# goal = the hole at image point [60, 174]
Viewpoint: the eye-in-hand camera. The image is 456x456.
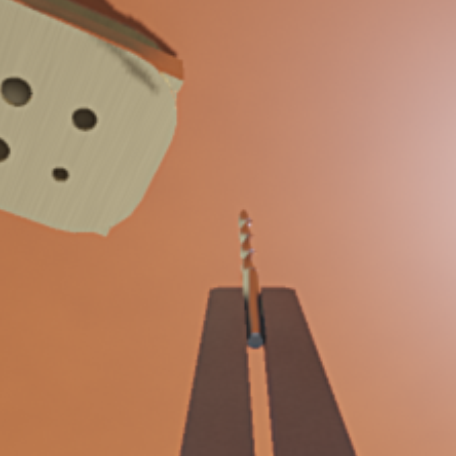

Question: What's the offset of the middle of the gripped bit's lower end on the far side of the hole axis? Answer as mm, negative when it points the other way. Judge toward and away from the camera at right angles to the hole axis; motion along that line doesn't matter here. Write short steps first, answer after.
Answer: Leading end at [244, 215], hole at [60, 174]
Gap along the axis ≈ 25.9 mm
Pushed straight in, it lands at [237, 156]
Its miss has a component of 26.2 px towards the camera
Scale that way ≈ 3.5 px/mm
Offset = 26.2 / 3.5 = 7.5 mm
Answer: -7.5
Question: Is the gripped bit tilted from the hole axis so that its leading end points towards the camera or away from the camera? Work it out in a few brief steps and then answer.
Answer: If it were straight, the gripped bit would be seen about 34° from end-on
It's seen about 23° from end-on
Its tail end leans 34 - 23 = 11° towards the camera, so its leading end points away from the camera
Answer: away
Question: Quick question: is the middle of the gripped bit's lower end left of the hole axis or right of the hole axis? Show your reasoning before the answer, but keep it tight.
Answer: Leading end at [244, 215], hole at [60, 174]
Gap along the axis ≈ 25.9 mm
Pushed straight in, it lands at [237, 156]
Its miss has a component of 176.1 px right
Scale that way ≈ 4.05 px/mm
Offset = 176.1 / 4.05 = 43.5 mm
Answer: right
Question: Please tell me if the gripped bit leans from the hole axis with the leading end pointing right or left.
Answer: right
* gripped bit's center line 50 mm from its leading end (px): [254, 331]
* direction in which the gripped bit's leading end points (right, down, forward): [0.00, -0.45, 0.89]
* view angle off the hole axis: 32°
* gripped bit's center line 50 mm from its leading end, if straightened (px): [266, 377]
